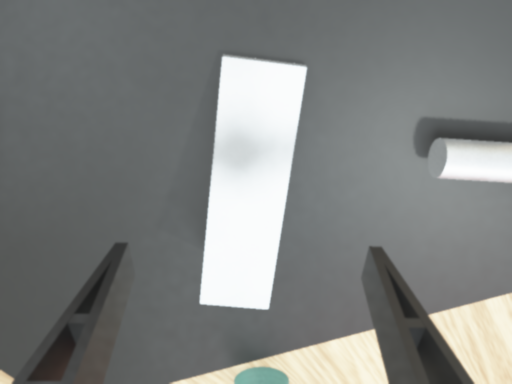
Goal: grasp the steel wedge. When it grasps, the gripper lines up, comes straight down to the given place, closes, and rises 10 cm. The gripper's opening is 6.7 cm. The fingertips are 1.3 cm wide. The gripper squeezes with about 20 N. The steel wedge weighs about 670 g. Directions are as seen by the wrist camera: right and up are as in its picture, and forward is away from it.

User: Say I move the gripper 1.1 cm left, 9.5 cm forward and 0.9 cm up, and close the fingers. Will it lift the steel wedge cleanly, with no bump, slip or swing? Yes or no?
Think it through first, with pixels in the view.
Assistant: Open fingertips: (167, 211) and (296, 213)
Their height above the table: 0.9 cm
Way in: clear.
The fingers overlap it by 2.0 cm from their tips.
Width at the pads: 3.6 cm
Once gripped, the pads press on it about 5° from head-on.
Weight: about 670 g
Center of mass: (244, 214), 0.2 cm horizontally from the middle of where it's gripped
The pads can hold that.
Answer: Yes

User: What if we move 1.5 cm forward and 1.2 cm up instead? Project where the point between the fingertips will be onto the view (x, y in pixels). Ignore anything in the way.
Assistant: (249, 214)

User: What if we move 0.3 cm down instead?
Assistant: (248, 271)
